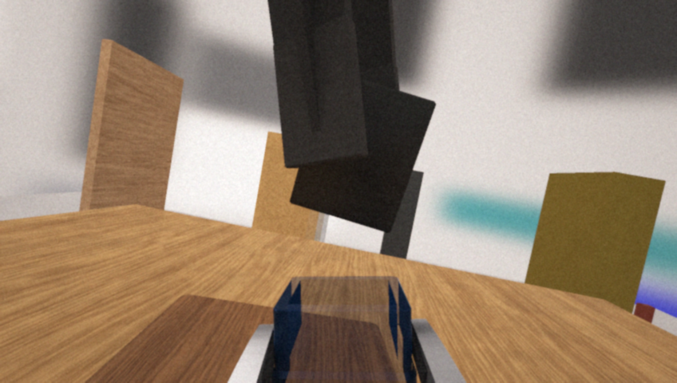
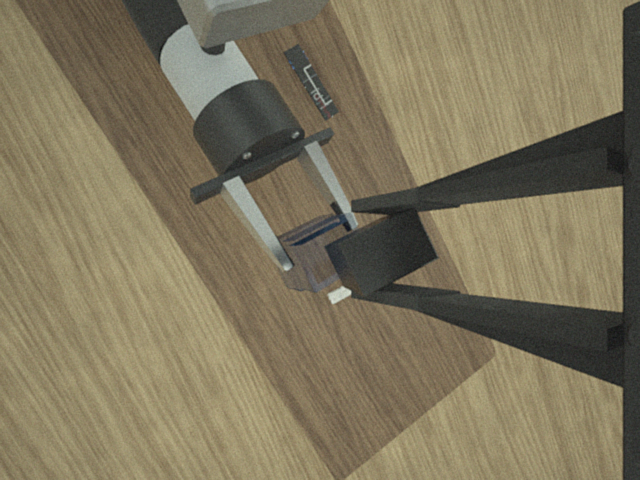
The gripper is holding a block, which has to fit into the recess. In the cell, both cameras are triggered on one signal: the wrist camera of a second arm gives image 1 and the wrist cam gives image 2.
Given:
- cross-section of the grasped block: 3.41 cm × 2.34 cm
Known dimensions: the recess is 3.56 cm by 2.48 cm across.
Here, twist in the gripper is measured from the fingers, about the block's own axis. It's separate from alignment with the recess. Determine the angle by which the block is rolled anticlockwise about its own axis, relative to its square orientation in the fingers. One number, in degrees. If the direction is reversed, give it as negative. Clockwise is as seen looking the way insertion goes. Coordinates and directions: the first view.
26
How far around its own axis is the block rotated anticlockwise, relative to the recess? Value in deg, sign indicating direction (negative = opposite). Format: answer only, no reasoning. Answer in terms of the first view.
0
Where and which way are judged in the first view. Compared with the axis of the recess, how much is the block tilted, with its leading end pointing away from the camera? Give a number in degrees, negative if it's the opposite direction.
11
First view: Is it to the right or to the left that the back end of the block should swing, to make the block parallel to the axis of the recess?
Left
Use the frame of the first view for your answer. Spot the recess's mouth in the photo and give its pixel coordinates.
(343, 290)
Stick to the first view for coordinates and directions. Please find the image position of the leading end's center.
(341, 209)
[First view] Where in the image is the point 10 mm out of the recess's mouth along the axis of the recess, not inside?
(342, 263)
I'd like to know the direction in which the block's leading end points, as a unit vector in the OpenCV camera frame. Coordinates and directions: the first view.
[-0.28, 0.93, 0.22]
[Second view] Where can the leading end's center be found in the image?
(362, 251)
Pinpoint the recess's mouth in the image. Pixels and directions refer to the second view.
(333, 251)
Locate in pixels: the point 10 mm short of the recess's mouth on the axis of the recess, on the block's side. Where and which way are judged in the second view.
(342, 251)
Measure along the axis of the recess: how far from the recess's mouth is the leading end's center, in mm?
29.7 mm
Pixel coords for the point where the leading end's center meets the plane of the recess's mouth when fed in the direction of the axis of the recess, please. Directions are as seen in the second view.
(333, 251)
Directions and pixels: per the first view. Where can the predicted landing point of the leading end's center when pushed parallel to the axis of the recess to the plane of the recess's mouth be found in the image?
(343, 290)
